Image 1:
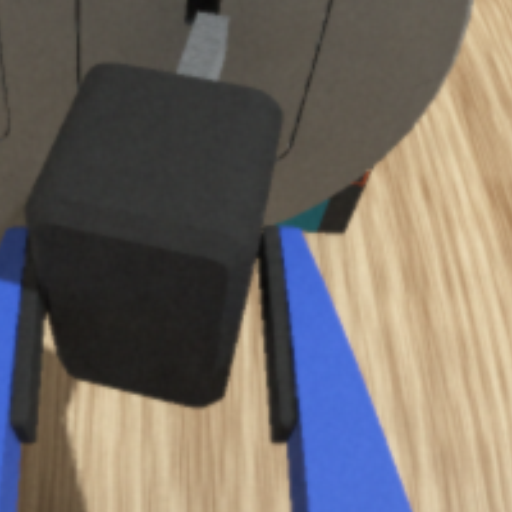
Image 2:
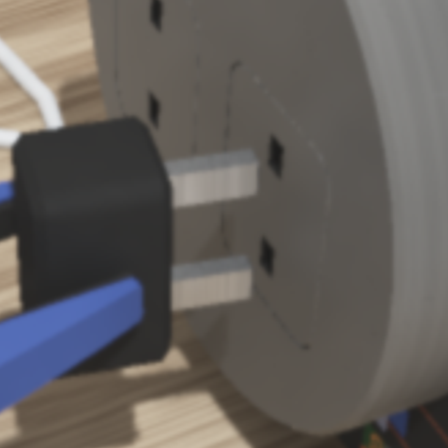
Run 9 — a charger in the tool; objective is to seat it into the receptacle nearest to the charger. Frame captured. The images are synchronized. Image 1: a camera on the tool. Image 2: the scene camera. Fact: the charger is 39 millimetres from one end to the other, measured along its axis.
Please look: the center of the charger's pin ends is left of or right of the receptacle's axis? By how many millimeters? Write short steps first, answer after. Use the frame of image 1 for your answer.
Leading end at (208, 91), receptacle at (195, 66)
Gap along the axis ≈ 4.4 mm
Pushed straight in, it lands at (208, 70)
Its miss has a component of 13.2 px right
Scale that way ≈ 6.95 px/mm
Offset = 13.2 / 6.95 = 1.9 mm
Final answer: right, 1.9 mm
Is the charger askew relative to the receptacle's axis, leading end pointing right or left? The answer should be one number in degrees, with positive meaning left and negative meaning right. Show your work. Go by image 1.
Leading end at (208, 91)
30 mm back along its center line: (153, 266)
If it were straight, that would be at (206, 274)
The difference has a component of 52.7 px left
At about 8.66 px/mm, that's 52.7 / 8.66 = 6.1 mm
Its tail end leans asin(6.1 / 30) = 12° that way, so its leading end points right
Final answer: -12
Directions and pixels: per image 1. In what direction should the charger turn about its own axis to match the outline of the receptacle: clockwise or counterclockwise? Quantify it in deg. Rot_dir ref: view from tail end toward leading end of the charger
clockwise, 3°
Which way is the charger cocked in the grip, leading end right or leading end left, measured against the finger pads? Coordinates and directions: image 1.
right
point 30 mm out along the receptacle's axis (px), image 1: (190, 239)
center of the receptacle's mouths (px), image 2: (271, 208)
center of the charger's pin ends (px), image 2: (253, 225)
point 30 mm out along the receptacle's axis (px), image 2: (109, 258)
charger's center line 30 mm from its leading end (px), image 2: (77, 252)
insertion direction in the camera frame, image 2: [0.93, -0.30, 0.23]
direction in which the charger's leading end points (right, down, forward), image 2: [0.98, -0.16, 0.09]
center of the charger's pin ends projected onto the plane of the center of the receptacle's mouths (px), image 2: (276, 217)
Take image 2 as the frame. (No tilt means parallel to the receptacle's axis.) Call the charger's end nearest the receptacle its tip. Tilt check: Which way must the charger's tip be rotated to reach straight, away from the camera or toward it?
The tip must be rotated 8° away from the camera.
